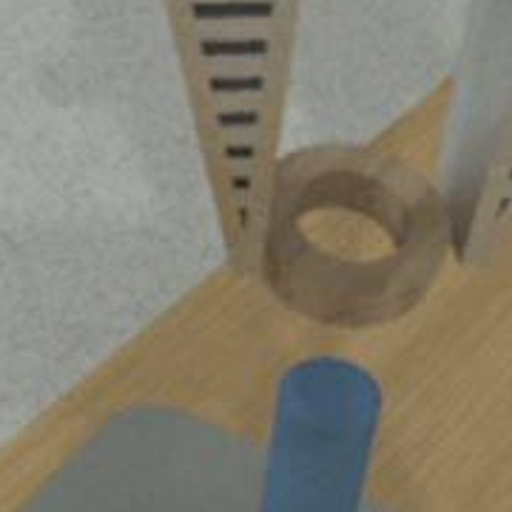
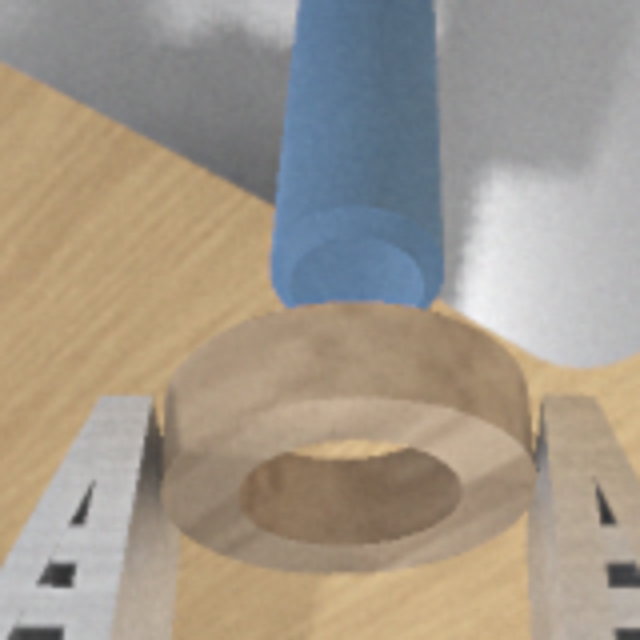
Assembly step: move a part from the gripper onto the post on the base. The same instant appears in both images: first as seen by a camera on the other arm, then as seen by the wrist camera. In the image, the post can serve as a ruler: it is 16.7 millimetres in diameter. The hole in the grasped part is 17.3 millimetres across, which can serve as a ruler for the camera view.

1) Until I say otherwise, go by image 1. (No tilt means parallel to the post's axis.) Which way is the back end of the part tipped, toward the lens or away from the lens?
Toward the lens
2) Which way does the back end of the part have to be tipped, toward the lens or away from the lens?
Away from the lens
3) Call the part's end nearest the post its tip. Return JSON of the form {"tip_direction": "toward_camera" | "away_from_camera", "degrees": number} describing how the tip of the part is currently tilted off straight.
{"tip_direction": "away_from_camera", "degrees": 9}
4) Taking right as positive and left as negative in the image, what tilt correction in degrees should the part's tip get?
6°
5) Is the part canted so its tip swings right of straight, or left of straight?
Left
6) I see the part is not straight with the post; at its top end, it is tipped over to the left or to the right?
It is tipped to the right.
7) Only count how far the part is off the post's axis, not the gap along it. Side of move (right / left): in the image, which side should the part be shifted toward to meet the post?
Right
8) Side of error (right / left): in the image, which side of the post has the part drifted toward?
Left
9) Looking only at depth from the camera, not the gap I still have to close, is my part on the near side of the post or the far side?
It's on the far side.
